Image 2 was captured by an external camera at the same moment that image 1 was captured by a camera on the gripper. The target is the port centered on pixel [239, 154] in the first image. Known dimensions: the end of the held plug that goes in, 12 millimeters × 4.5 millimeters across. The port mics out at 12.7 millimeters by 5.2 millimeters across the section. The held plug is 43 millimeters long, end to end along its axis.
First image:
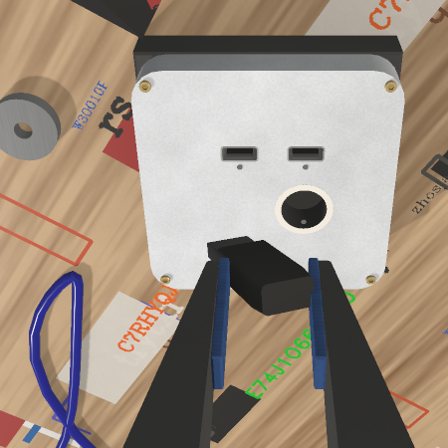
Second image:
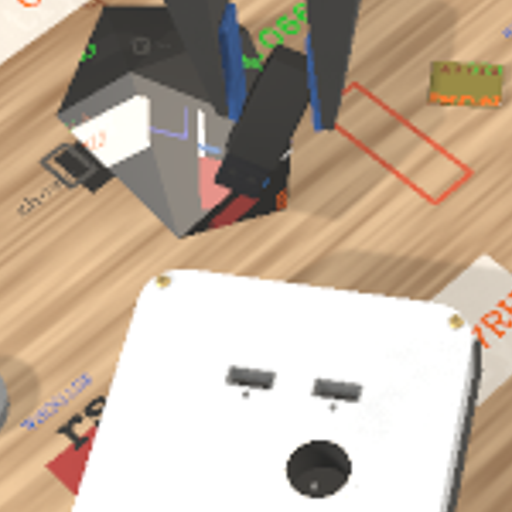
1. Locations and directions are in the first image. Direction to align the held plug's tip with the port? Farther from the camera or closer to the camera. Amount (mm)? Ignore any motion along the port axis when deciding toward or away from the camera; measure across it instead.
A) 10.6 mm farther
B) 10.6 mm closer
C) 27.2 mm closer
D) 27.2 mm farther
A
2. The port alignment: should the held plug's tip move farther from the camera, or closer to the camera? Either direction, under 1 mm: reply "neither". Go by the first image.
farther
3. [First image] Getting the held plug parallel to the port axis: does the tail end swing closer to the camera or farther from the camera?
farther
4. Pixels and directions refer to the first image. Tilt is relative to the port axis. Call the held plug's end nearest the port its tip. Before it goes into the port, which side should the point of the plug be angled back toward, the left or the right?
It should be angled back toward the right.
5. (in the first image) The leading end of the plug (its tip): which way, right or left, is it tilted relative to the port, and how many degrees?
Left, 20°
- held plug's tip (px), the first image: (227, 246)
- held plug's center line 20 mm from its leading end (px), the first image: (252, 266)
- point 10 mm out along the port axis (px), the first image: (238, 167)
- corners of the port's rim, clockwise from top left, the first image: (221, 147), (256, 147), (256, 160), (222, 160)
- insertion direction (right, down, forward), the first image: [0.00, -0.59, 0.81]
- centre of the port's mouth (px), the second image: (250, 378)
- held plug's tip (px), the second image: (235, 187)
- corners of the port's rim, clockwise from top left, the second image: (230, 366), (275, 373), (270, 389), (226, 383)
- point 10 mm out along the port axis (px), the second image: (247, 357)
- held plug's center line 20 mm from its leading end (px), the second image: (263, 129)
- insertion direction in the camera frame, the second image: [0.03, 0.72, 0.70]
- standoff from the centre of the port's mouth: 72.4 mm
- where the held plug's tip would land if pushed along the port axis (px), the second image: (256, 345)
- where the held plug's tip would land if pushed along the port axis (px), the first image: (236, 127)
